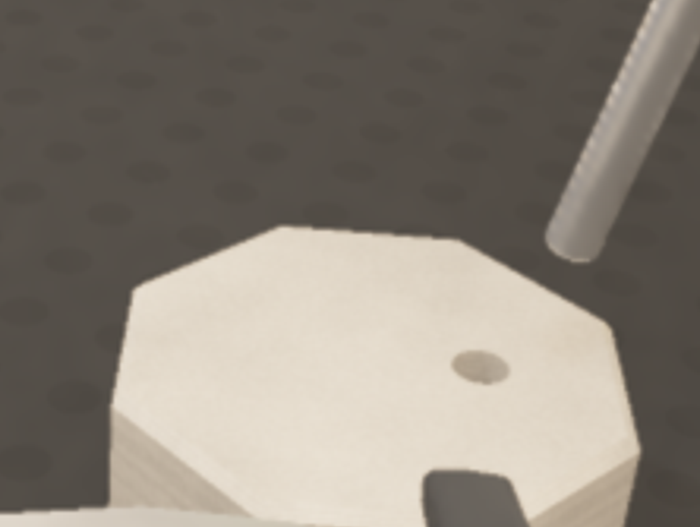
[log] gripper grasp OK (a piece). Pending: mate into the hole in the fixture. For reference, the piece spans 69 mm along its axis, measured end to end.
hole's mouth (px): (480, 367)
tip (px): (569, 248)
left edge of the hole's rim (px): (451, 361)
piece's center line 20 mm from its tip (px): (636, 105)
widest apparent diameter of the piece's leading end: 49 px
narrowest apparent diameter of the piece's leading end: 20 px
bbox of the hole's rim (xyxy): [451, 350, 510, 384]
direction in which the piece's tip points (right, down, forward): [-0.27, 0.83, 0.48]
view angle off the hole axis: 56°
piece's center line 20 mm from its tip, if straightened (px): (596, 100)
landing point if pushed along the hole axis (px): (540, 406)

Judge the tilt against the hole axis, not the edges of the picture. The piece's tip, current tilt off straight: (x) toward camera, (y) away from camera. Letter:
x

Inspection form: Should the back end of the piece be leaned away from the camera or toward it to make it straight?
The back end should be leaned 4° toward the camera.

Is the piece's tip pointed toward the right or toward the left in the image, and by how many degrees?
Toward the left, 13°

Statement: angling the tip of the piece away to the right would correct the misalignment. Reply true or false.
true

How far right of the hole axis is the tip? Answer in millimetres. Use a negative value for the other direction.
8.3

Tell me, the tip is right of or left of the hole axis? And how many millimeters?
8.3 mm right

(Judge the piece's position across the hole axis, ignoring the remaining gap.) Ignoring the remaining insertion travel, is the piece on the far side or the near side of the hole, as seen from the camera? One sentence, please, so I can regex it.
It is on the near side.
